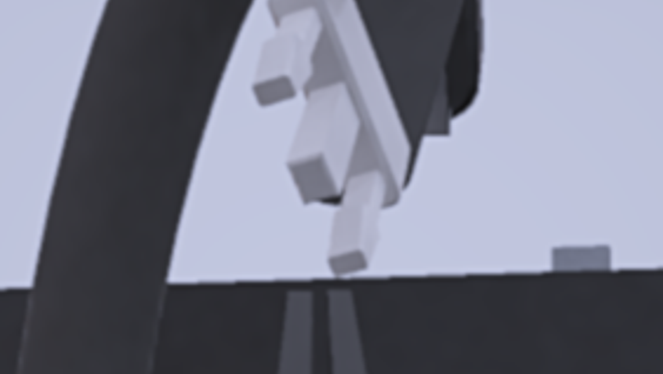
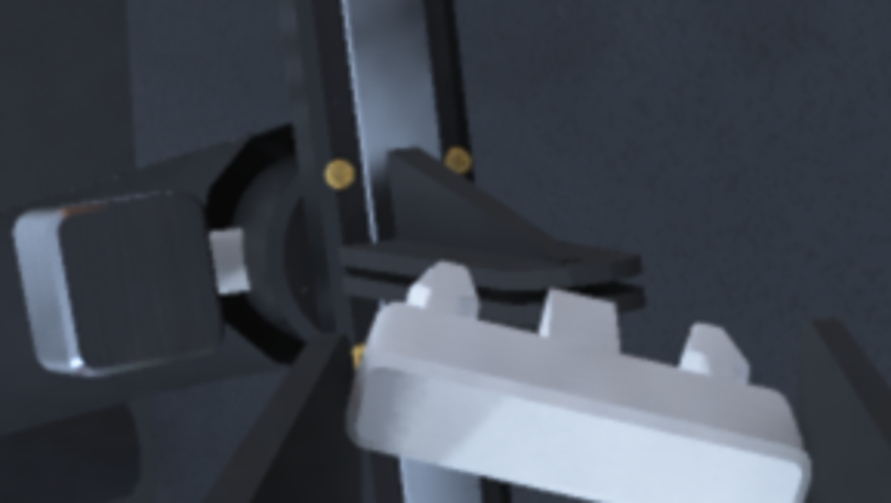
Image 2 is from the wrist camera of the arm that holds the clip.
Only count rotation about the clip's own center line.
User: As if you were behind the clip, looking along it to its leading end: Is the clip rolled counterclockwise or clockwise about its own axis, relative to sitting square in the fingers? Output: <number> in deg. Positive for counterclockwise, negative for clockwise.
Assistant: -16
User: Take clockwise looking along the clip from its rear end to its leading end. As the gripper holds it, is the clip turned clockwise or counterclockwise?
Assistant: clockwise
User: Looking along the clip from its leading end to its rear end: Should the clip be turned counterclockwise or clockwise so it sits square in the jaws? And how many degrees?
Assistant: clockwise, 16°
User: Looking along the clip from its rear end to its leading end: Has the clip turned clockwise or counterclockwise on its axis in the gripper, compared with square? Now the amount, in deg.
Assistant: clockwise, 16°
